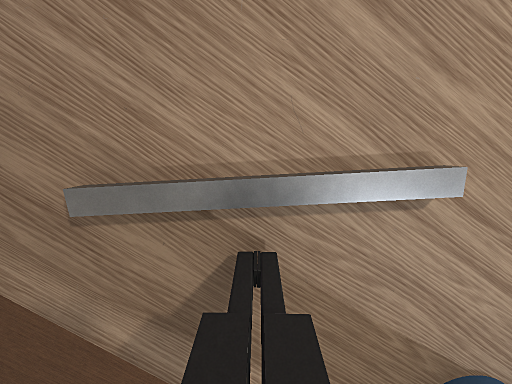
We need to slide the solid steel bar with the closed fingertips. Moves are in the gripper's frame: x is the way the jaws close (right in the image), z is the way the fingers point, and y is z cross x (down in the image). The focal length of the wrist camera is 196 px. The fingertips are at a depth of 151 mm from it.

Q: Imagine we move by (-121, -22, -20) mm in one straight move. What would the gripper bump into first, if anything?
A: Nothing

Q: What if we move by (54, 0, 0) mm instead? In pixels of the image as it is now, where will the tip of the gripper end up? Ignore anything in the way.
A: (327, 259)

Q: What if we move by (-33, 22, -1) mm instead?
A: (215, 282)

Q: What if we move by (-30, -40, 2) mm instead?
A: (215, 208)

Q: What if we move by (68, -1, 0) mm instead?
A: (345, 258)

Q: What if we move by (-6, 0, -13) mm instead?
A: (248, 270)
